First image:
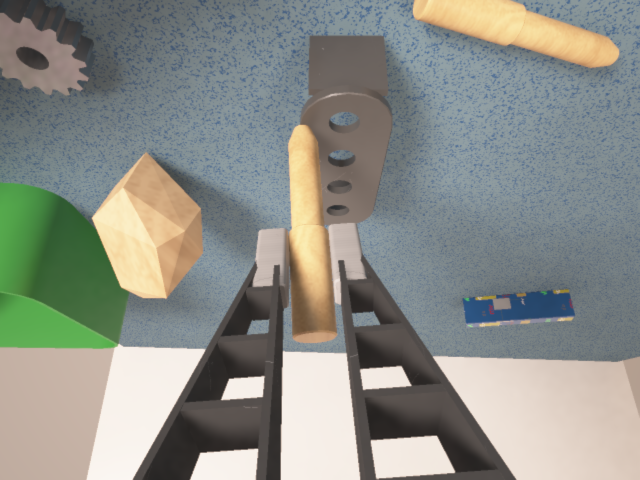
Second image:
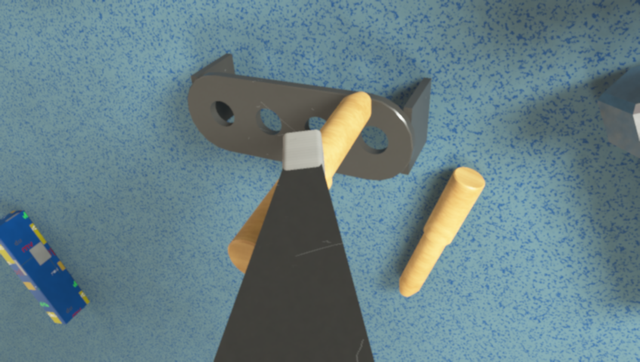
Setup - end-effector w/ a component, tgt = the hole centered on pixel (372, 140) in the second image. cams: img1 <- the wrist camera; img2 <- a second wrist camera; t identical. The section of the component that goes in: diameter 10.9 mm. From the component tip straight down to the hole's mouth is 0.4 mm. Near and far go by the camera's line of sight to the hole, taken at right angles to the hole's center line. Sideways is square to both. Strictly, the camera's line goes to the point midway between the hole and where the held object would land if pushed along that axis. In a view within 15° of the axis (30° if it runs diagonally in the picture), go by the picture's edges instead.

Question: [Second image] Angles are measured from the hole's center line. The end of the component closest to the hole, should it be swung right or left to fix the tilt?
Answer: It should be swung right.
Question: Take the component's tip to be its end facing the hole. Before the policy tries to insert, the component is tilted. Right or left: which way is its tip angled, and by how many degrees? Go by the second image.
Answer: Left, 3 degrees
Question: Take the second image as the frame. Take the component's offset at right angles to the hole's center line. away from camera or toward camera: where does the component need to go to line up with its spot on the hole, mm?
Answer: away from camera, 11 mm
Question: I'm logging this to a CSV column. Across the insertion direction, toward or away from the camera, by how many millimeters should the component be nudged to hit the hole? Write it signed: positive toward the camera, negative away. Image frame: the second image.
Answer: -11
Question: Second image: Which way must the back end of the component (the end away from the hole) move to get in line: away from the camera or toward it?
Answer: Toward it
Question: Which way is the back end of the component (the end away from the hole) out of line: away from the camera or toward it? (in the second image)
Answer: Away from the camera
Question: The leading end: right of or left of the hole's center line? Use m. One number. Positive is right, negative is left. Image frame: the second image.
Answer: -0.012
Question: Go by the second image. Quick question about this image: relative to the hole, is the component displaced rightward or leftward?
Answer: It's displaced leftward.
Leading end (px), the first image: [302, 130]
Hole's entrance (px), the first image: [344, 122]
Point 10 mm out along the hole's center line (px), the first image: [344, 144]
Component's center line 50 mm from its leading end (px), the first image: [309, 250]
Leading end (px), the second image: [362, 100]
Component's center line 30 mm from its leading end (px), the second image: [329, 148]
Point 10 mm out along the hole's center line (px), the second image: [363, 154]
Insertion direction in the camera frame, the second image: [0.41, -0.54, 0.74]
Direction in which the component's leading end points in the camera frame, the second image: [0.39, -0.60, 0.70]
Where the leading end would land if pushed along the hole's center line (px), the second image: [362, 99]
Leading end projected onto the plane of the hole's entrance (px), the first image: [302, 129]
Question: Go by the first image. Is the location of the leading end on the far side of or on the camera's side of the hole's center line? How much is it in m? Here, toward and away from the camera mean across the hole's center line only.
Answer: Far side, 0.004 m
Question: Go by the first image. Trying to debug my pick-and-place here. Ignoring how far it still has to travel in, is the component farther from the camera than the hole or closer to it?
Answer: Farther
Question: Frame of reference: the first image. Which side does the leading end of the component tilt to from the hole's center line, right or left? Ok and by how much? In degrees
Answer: Left, 4°
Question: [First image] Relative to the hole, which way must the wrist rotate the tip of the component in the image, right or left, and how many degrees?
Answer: Right, 4 degrees
